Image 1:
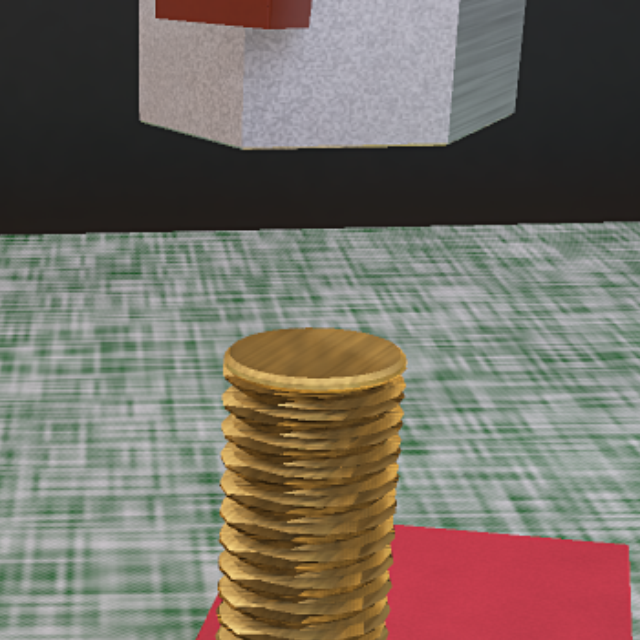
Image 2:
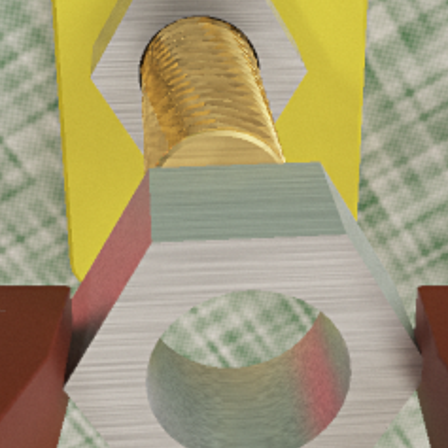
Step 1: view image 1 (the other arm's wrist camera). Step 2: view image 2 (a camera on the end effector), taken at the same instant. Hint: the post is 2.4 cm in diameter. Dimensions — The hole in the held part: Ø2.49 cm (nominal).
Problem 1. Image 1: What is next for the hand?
It's lined up and straight, so slide it straight on.
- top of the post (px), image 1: [314, 351]
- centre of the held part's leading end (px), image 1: [325, 118]
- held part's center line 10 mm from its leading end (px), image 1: [330, 29]
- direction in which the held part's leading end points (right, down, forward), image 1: [0.03, 0.89, 0.46]
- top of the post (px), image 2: [220, 198]
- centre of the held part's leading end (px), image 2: [234, 291]
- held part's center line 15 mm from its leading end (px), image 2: [245, 354]
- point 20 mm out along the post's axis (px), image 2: [230, 260]
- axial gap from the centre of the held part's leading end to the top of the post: 28.5 mm
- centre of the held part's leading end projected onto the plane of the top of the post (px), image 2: [219, 199]
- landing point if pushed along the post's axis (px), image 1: [314, 351]

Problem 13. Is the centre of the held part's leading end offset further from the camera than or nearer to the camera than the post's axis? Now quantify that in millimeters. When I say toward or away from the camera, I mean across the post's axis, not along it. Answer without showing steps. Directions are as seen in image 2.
further, 0.1 mm
